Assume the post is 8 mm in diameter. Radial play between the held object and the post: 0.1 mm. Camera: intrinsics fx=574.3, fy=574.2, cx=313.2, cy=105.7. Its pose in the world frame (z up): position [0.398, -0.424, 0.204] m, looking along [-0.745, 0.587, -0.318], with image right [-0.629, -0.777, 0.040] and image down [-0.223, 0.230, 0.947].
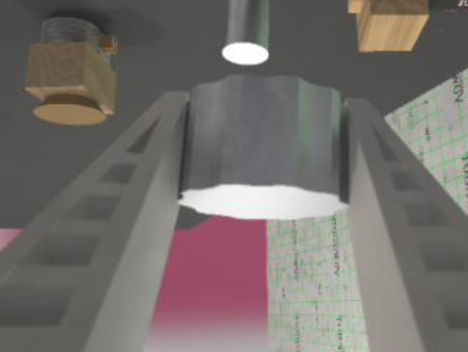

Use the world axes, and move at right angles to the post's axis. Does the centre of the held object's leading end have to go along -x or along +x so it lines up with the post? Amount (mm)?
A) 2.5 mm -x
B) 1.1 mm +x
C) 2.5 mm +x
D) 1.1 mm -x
C
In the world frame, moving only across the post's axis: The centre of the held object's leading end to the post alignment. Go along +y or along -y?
+y
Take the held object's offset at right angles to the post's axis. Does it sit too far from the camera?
No.
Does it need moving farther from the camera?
Yes.
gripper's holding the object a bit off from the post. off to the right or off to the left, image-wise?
to the right
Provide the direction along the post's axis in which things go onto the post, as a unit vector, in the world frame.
[-0.07, -0.01, -1.00]
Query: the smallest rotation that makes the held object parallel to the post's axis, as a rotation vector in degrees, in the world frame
[1, 0, 0]
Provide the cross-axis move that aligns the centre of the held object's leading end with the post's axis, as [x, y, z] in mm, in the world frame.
[2.5, 3.8, -0.2]
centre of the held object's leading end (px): [268, 106]
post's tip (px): [245, 54]
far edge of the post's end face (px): [245, 63]
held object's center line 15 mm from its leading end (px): [263, 191]
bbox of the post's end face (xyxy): [223, 43, 267, 63]
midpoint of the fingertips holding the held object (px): [266, 131]
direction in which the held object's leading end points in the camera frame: [0.02, -0.93, 0.36]
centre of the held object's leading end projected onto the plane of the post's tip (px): [270, 53]
